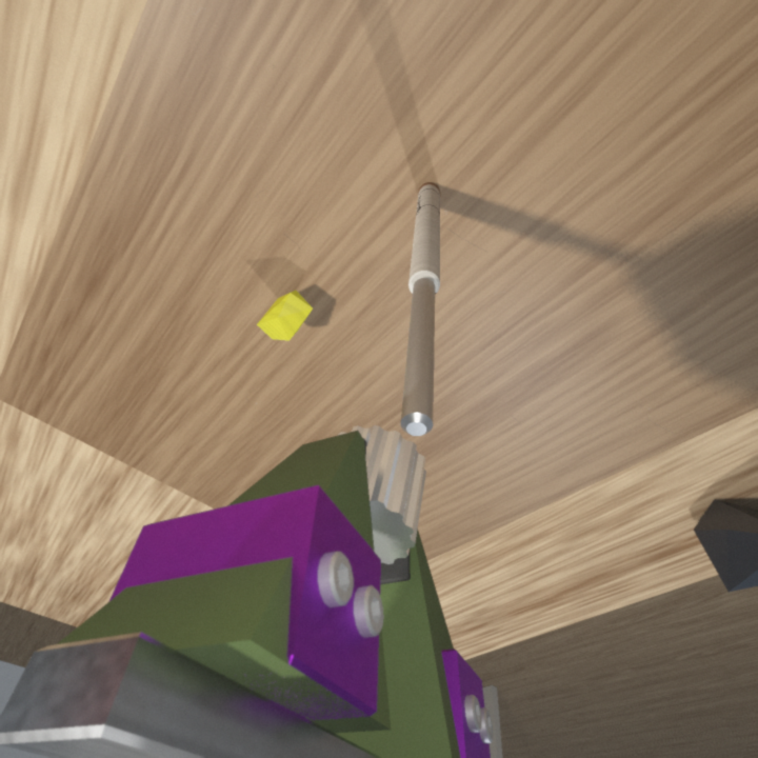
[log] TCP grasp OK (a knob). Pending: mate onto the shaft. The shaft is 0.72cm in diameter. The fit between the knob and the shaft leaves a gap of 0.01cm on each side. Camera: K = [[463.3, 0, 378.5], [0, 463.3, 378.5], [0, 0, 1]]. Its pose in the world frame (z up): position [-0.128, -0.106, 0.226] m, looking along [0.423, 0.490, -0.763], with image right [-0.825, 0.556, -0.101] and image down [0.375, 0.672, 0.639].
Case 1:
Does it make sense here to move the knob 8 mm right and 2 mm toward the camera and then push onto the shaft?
No. Swing the knob's tail end 6° right and 3° away from the camera, pivoting on its leading end. Then make that move, and guide it straight on.
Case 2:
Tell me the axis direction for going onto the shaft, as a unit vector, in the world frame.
[0.00, 0.00, -1.00]
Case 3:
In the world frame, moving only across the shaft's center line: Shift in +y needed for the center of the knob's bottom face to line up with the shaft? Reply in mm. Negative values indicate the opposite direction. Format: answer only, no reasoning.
3
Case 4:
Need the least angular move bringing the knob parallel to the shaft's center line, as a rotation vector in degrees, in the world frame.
[-5, -3, 0]
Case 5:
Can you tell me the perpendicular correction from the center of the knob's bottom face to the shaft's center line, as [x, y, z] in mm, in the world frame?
[-7.1, 3.3, 0.0]
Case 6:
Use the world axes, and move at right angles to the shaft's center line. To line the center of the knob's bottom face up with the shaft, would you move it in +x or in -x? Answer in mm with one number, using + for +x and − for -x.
-7
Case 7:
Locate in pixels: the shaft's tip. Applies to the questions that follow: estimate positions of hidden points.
[416, 429]
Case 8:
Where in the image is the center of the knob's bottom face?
[377, 462]
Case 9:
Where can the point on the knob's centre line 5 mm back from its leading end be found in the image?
[372, 480]
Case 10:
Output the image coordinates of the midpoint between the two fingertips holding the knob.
[362, 479]
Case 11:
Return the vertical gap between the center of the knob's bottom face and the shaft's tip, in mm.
9 mm
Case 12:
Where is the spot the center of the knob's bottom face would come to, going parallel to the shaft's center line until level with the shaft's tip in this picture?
[381, 430]
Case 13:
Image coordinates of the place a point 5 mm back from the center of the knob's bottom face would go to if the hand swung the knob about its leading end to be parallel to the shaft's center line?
[374, 481]
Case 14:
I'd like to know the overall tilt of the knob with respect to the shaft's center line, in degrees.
6°
